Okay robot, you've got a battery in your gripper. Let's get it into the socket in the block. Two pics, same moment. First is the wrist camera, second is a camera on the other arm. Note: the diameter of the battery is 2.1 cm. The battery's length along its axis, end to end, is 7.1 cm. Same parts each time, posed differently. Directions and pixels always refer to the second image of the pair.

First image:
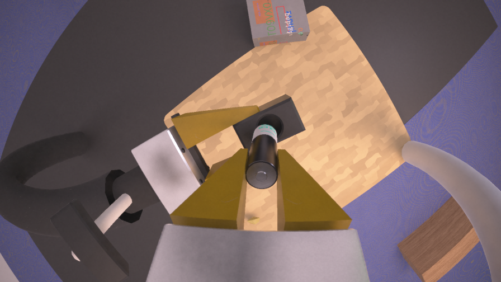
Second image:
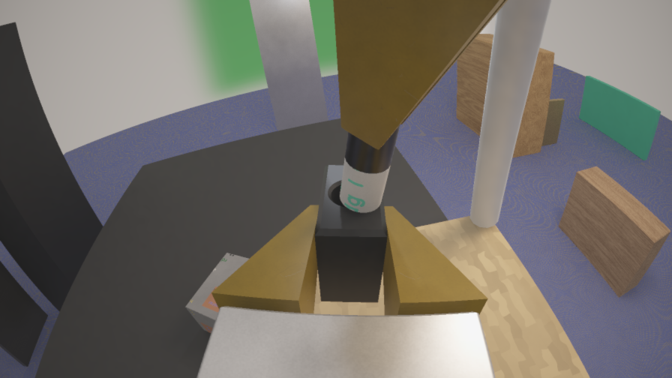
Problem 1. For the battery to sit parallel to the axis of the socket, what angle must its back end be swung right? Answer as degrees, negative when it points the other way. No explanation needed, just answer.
-6
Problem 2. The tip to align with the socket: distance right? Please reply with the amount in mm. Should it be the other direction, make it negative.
-4
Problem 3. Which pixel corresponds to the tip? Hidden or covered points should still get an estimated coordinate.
(360, 198)
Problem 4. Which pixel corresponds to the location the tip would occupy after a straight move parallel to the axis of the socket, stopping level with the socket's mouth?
(360, 200)

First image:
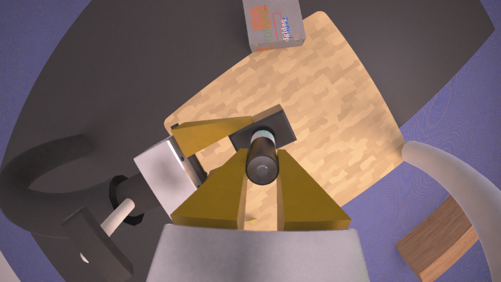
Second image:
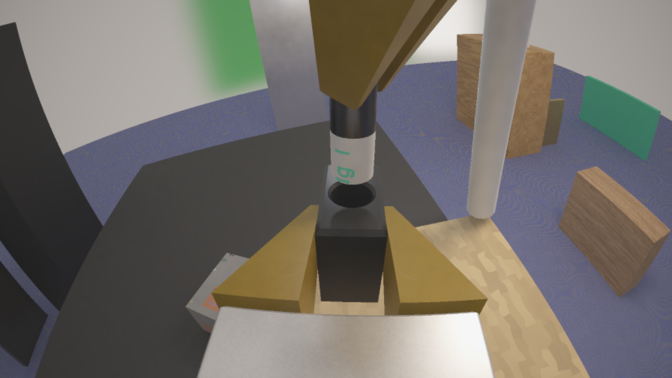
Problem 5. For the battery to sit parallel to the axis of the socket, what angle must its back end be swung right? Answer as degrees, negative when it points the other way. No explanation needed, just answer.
0
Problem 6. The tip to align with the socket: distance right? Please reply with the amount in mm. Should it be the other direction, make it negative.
0
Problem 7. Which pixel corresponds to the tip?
(352, 173)
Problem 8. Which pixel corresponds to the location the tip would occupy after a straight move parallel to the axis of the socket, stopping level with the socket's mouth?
(351, 192)

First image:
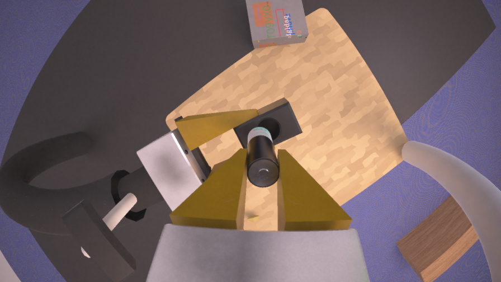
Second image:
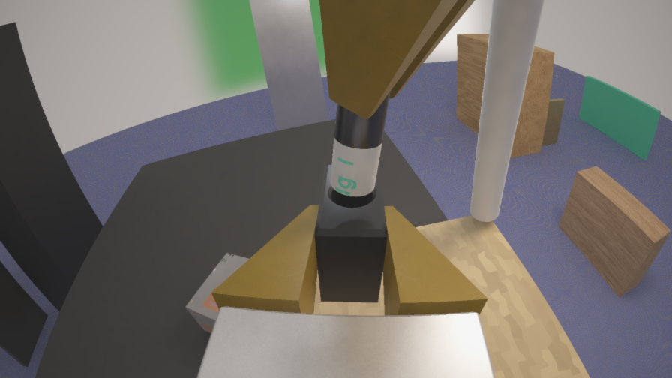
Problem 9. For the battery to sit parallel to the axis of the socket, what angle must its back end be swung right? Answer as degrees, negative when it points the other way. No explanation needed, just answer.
-5
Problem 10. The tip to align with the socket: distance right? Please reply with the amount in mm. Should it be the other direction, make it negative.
0
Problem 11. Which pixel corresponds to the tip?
(352, 184)
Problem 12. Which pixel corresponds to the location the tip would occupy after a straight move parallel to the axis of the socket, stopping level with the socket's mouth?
(352, 203)

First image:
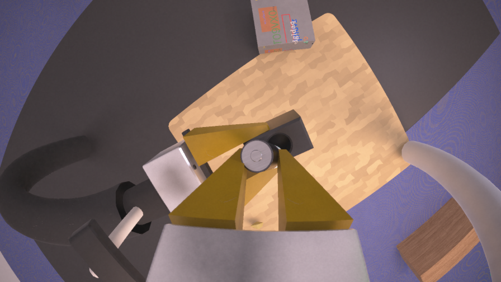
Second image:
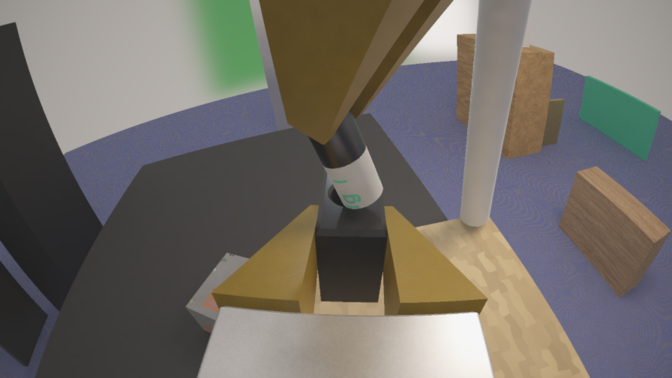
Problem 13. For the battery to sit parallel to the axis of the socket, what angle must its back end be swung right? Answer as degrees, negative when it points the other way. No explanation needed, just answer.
22
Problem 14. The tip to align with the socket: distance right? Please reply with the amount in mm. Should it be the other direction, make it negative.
-5
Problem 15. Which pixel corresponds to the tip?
(362, 194)
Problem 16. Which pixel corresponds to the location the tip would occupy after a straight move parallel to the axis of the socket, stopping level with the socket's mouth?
(362, 204)

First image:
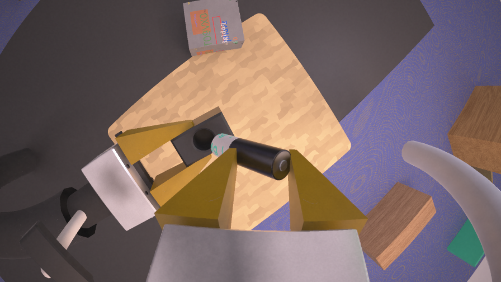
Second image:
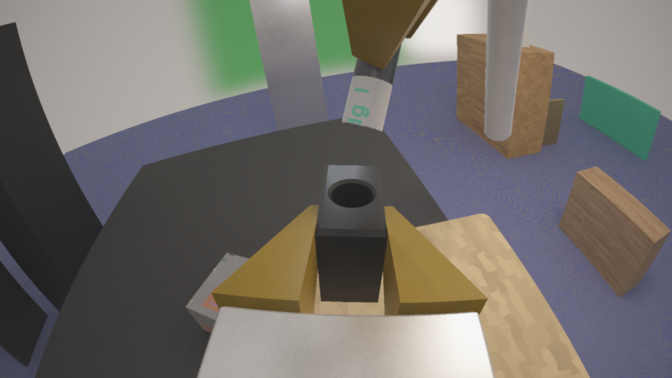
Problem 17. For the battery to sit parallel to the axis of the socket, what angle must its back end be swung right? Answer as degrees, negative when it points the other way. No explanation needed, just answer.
-12
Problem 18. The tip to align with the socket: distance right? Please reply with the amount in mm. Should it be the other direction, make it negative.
-4
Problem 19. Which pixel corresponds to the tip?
(361, 127)
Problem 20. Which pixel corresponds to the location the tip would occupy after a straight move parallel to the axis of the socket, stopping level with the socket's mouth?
(360, 176)

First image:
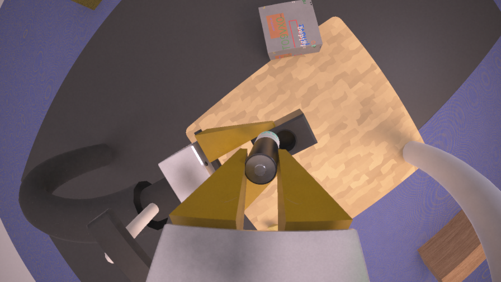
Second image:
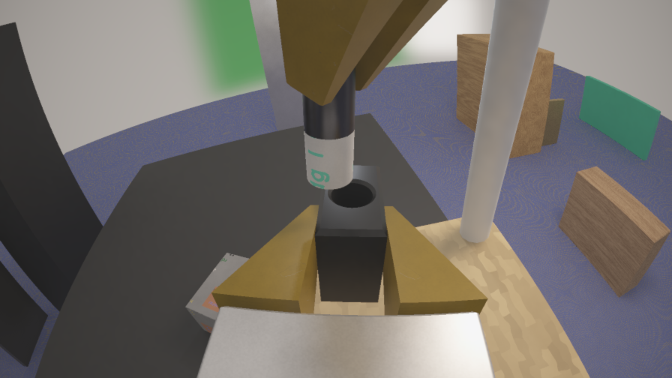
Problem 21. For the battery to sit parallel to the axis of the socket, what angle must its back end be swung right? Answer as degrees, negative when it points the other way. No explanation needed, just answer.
-1
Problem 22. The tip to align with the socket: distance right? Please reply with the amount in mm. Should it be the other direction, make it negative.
11
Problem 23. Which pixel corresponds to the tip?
(329, 176)
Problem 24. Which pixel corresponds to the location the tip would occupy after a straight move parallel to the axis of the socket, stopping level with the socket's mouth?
(331, 206)
